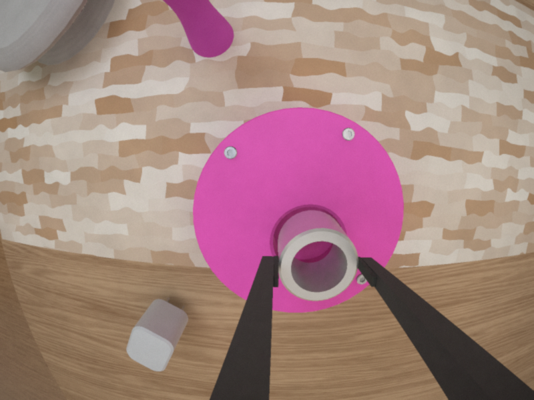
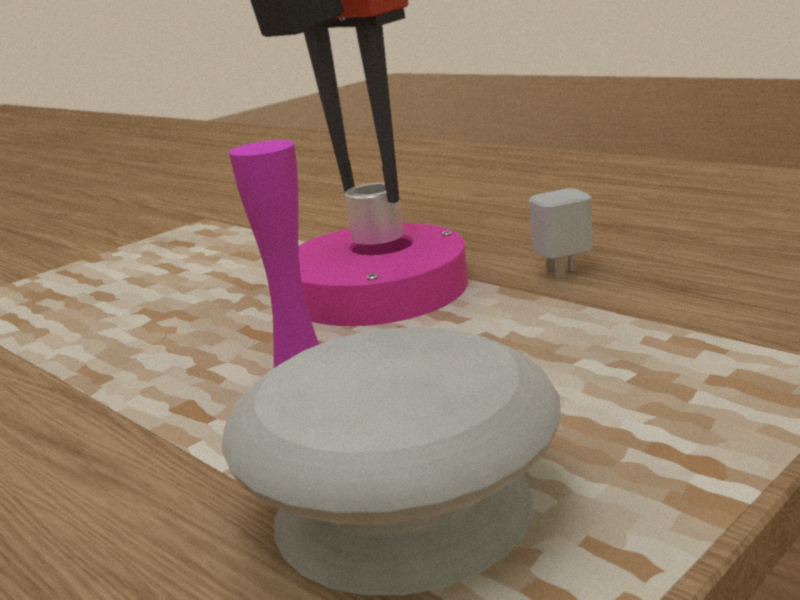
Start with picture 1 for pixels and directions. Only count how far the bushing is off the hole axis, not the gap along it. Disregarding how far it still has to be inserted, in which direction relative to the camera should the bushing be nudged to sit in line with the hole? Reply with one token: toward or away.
away
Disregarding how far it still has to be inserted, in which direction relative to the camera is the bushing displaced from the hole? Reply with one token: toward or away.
toward
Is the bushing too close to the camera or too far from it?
Too close
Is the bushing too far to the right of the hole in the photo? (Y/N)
Y
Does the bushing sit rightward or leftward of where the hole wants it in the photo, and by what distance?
Rightward, 1 mm
